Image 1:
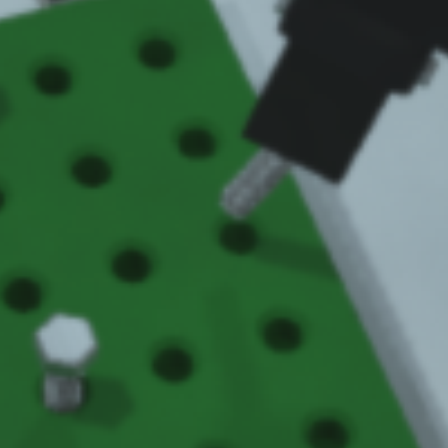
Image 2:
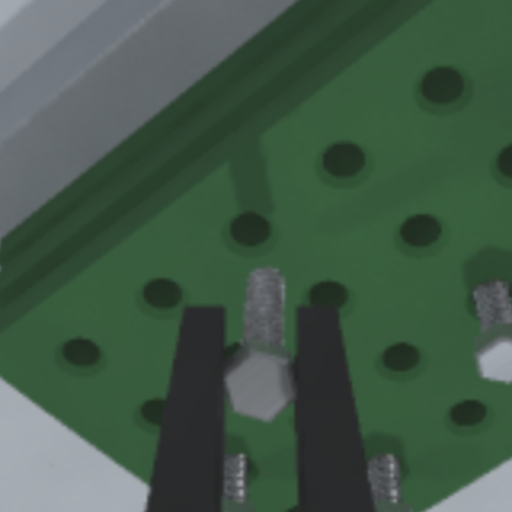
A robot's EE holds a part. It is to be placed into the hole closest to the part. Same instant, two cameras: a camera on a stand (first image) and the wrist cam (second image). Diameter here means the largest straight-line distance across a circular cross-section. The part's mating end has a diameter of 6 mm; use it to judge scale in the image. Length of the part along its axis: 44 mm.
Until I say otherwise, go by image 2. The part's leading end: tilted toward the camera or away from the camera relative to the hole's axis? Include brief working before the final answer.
If it were straight, the part would be seen about 39° from end-on
It's seen about 18° from end-on
Its tail end leans 39 - 18 = 21° toward the camera, so its leading end points away from the camera
=> away
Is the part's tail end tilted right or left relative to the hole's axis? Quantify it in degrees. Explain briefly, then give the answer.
Leading end at (266, 283)
30 mm back along its center line: (262, 349)
If it were straight, that would be at (266, 411)
The difference has a component of 4.6 px left
At about 7.03 px/mm, that's 4.6 / 7.03 = 0.7 mm
Its tail end leans asin(0.7 / 30) = 1° that way, so its leading end points right
=> 1° left
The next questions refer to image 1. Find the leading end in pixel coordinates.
(235, 202)
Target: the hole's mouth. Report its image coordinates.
(239, 233)
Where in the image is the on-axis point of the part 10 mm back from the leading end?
(259, 177)
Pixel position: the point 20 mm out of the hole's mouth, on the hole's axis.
(248, 166)
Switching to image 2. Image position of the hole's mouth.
(250, 234)
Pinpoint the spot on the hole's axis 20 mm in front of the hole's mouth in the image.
(249, 310)
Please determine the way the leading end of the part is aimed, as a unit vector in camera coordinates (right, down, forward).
[-0.01, -0.09, 1.00]
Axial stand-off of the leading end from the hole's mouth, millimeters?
12.3 mm
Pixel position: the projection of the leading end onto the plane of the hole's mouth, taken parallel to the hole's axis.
(265, 237)
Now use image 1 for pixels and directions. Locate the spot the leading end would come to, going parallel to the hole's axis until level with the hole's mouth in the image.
(230, 243)
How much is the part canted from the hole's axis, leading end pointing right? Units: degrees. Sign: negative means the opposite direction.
-20
